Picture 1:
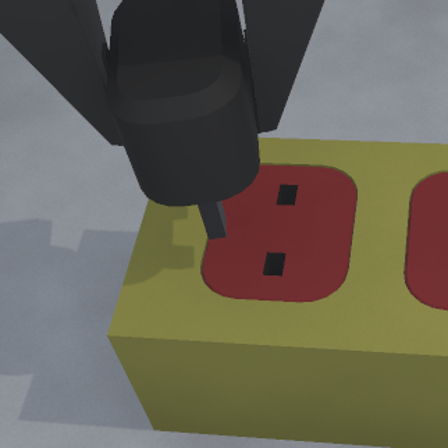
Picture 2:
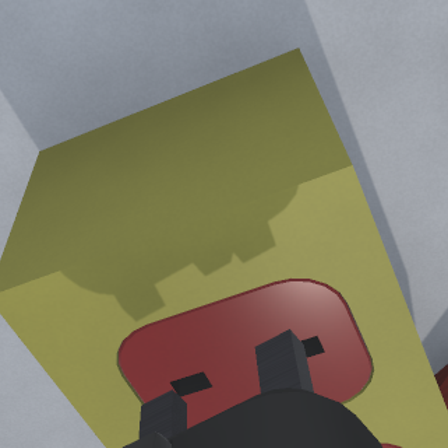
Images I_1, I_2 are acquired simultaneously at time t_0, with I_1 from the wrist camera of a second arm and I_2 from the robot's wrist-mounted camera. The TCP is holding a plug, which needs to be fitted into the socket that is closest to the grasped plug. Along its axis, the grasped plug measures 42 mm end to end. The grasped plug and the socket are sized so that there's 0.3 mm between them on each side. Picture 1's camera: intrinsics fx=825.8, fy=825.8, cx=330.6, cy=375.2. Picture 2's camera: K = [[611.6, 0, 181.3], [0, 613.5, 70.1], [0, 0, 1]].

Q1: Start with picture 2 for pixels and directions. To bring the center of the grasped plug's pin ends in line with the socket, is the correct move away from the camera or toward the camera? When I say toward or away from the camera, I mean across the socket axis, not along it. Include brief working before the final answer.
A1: Picture 2: leading end at (219, 373), socket at (246, 367)
Picture 1: leading end at (216, 194), socket at (281, 228)
Let g be the gap along the axis, d the offset away from picture 2's camera, and s the offset to the right in picture 2
s ≈ -4.5 mm
In picture 2 it looks 0.5 mm out along the axis: 0.79 g + 0.62 d + 0.01 s = 0.5
In picture 1 it looks 9.8 mm out along the axis: 0.68 g - 0.4 d + 0.62 s = 9.8
Solving: g = 10.9 mm, d = -13.0 mm
Answer: Away

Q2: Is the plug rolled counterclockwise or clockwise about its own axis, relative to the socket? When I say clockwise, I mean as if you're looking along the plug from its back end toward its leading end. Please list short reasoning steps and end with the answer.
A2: Across its leading end, its midline runs from (148, 409) to (296, 334)
Matched to the socket, that would run from (139, 398) to (304, 346)
So it's rolled about 12° counterclockwise
Answer: Counterclockwise

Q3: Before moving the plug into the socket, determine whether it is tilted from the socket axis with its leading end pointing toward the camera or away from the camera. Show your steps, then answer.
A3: If it were straight, the plug would be seen about 52° from end-on
It's seen about 50° from end-on
Its back end leans 52 - 50 = 2° toward the camera, so its leading end points away from the camera
Answer: Away
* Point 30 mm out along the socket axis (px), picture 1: (266, 130)
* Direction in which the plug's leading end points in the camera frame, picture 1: [0.09, 0.53, 0.84]
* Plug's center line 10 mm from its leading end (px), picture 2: (223, 433)
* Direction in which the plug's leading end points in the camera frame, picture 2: [0.01, -0.40, 0.92]
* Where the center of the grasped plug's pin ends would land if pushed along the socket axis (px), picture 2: (215, 317)
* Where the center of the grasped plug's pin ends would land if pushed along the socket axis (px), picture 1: (224, 226)

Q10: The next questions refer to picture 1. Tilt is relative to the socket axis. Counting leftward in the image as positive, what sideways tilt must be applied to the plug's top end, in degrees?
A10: -2°

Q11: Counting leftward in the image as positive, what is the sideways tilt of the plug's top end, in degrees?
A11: 2°
